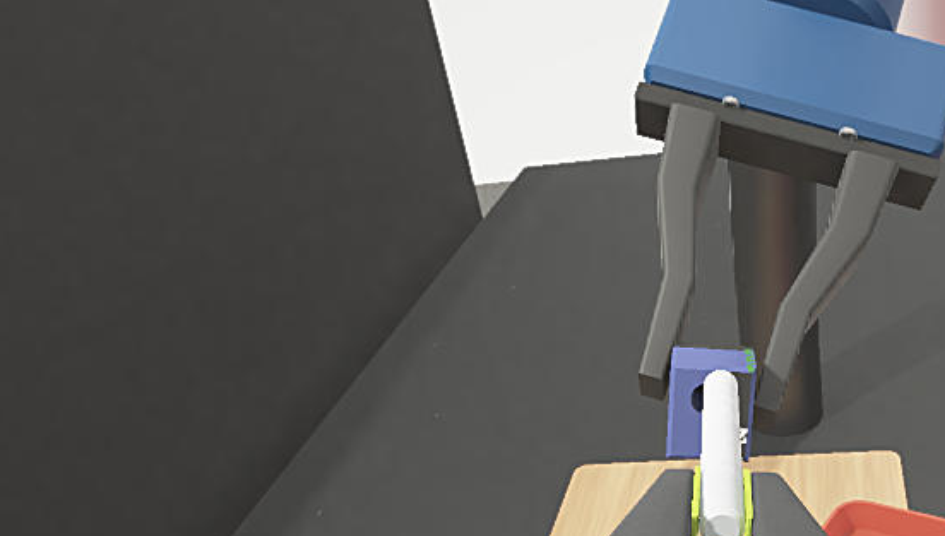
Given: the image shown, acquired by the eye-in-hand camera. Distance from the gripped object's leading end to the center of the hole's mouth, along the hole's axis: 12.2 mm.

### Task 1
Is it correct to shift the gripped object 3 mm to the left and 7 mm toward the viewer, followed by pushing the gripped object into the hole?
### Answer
Not yet. That move goes the wrong way. Tilt the gripped object's rear end 4 deg toward the viewer, pivoting on its tip. Move the gripped object 3 mm to the left and 7 mm away from the viewer. Then slide it straight in.
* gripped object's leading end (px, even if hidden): [720, 384]
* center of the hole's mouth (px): [706, 399]
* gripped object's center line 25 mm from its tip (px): [721, 428]
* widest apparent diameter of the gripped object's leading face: 25 px
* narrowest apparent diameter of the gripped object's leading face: 23 px
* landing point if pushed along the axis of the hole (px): [720, 370]
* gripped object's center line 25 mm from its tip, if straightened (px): [722, 420]
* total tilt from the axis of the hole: 4 deg
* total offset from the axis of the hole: 8 mm
